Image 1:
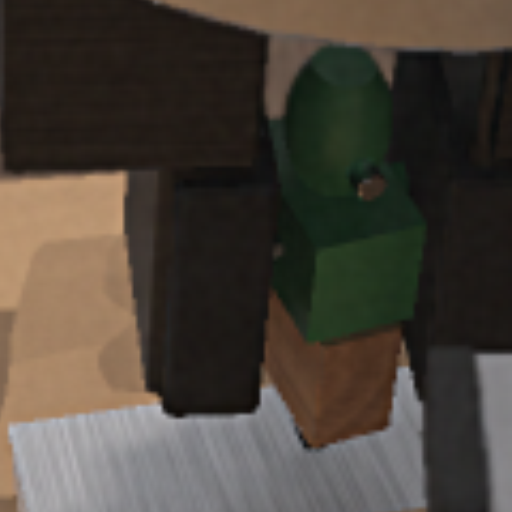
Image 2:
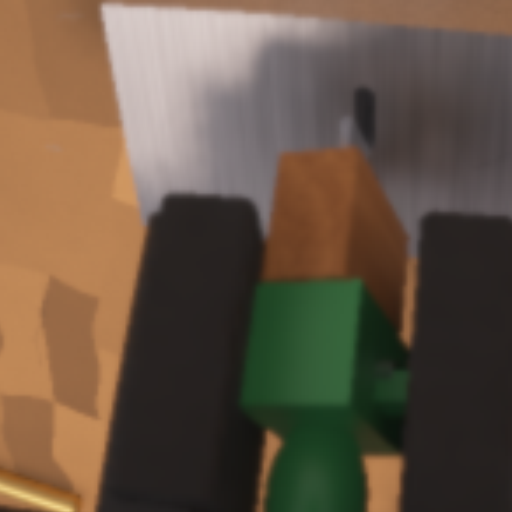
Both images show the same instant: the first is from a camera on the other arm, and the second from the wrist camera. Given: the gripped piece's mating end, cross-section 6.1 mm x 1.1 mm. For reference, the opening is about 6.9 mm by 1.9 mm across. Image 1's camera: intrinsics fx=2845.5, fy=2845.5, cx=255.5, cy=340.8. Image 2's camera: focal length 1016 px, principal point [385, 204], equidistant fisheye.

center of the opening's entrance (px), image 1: [309, 432]
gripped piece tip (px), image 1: [302, 425]
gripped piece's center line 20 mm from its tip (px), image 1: [323, 246]
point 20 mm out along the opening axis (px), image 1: [291, 207]
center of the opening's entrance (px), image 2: [364, 119]
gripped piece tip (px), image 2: [355, 134]
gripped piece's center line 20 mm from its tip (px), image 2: [332, 344]
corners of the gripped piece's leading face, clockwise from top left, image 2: [339, 116], [351, 115], [370, 150], [359, 151]
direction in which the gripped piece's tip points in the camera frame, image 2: [0.08, -0.88, 0.47]
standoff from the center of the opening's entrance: 1.2 mm
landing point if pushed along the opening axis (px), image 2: [358, 126]
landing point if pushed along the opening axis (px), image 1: [304, 438]
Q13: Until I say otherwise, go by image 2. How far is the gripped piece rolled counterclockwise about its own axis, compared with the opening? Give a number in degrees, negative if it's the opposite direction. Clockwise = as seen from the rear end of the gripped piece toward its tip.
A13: 13
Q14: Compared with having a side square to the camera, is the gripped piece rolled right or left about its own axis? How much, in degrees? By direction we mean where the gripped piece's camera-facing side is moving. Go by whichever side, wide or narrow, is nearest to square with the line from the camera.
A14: 21° left
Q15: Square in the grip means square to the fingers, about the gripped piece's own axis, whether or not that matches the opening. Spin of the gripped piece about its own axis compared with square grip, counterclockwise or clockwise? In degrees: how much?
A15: 16° counterclockwise
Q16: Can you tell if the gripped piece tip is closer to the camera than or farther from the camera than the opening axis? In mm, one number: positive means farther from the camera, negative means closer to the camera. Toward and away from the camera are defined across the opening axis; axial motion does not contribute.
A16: 1.0
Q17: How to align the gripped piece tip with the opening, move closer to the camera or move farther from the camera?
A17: closer
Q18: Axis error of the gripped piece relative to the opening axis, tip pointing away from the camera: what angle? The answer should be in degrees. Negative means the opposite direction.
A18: -20
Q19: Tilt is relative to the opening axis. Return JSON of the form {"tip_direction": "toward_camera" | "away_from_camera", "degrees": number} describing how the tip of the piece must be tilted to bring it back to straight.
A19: {"tip_direction": "away_from_camera", "degrees": 20}
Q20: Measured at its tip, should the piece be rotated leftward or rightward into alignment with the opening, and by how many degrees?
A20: Rightward, 10°
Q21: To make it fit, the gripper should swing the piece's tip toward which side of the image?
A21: Right
